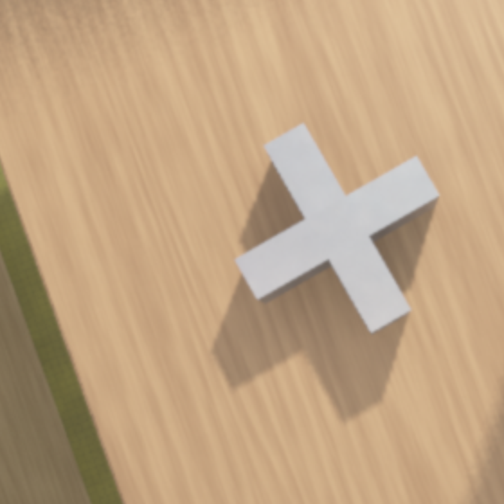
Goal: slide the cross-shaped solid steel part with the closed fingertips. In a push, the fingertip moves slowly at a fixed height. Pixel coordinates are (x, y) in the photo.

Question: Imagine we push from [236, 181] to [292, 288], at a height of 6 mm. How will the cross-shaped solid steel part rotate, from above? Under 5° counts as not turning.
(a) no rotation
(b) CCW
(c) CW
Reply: b
